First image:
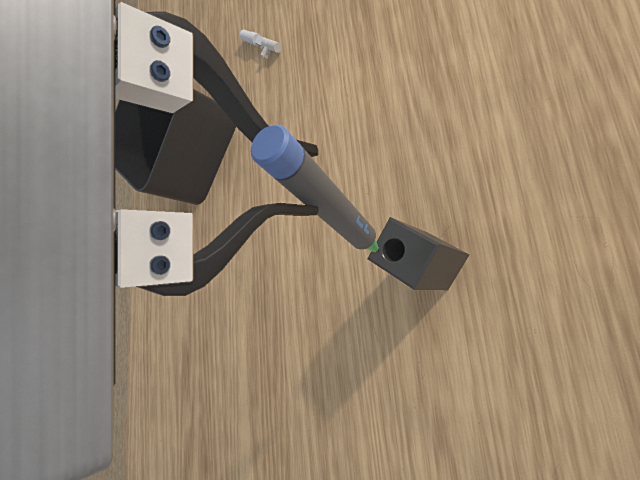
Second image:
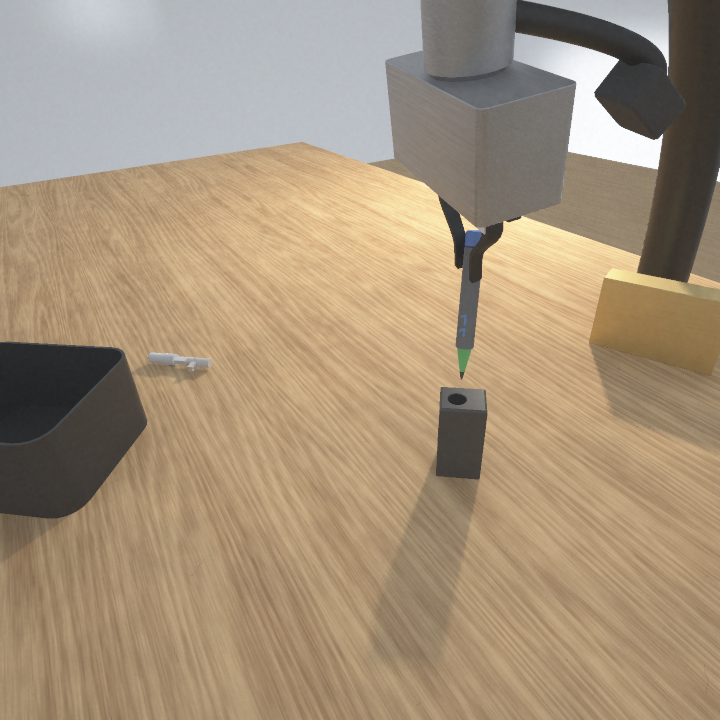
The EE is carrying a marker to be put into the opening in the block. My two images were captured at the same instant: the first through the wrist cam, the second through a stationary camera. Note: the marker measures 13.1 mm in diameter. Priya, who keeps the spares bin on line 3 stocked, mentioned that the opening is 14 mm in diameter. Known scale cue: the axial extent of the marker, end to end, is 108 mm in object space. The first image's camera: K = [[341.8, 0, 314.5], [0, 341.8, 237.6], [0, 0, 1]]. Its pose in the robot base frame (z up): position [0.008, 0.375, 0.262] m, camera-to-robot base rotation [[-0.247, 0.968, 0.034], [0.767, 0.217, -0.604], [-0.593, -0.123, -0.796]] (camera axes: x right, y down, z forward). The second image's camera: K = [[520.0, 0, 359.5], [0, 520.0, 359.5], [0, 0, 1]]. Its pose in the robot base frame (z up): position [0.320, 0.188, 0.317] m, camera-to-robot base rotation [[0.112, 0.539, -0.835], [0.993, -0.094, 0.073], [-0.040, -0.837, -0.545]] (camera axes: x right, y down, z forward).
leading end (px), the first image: (378, 251)
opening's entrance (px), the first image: (393, 249)
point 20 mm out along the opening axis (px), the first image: (378, 246)
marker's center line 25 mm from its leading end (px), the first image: (363, 236)
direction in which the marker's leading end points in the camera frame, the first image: [0.45, 0.32, 0.83]
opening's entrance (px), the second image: (457, 398)
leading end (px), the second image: (461, 379)
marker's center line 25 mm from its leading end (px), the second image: (464, 347)
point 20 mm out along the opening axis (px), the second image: (458, 377)
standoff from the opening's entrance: 20.5 mm
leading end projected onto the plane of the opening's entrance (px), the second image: (459, 401)
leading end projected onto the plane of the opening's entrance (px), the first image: (393, 255)

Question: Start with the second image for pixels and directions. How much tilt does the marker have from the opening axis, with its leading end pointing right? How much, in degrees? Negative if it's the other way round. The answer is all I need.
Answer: -0.8

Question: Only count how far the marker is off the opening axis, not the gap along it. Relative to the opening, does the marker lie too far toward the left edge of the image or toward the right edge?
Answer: It lies too far toward the right edge.

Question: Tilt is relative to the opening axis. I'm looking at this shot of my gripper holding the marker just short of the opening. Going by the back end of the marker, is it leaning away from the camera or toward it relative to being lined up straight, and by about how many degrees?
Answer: Away from the camera, 14.3°

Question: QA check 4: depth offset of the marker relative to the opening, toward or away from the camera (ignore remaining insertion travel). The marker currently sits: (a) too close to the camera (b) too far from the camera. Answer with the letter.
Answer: a

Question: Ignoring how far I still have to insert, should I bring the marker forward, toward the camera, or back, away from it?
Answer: I should bring it back.
